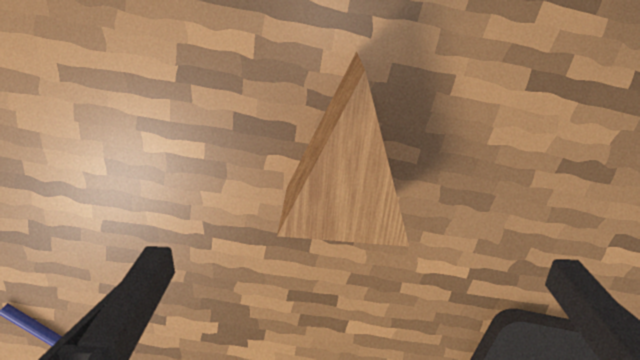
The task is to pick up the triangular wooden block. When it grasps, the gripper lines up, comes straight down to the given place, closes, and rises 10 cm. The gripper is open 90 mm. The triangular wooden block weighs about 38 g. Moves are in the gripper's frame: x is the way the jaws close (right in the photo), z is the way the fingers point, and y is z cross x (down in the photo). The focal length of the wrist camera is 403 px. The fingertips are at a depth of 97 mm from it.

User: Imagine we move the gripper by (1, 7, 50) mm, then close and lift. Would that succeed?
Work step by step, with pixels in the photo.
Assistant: Open fingertips: (226, 190) and (476, 198)
Their height above the table: 37 mm
Way in: clear.
The fingers overlap it by 3 mm from their tips.
Width at the pads: 37 mm
Once gripped, the pads press on it about 20° from head-on.
Weight: about 38 g
Center of mass: (347, 168), 3 mm horizontally from the middle of where it's gripped
The pads can hold that.
Answer: Yes

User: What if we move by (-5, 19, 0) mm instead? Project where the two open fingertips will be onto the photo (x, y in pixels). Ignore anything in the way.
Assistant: (166, 320) and (510, 331)

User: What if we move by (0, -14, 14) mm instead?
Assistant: (185, 182) and (536, 193)

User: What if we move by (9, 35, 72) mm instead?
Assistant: (261, 224) and (466, 231)

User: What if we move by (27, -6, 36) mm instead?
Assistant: (296, 176) and (582, 185)

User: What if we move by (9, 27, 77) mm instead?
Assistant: (261, 204) and (464, 210)
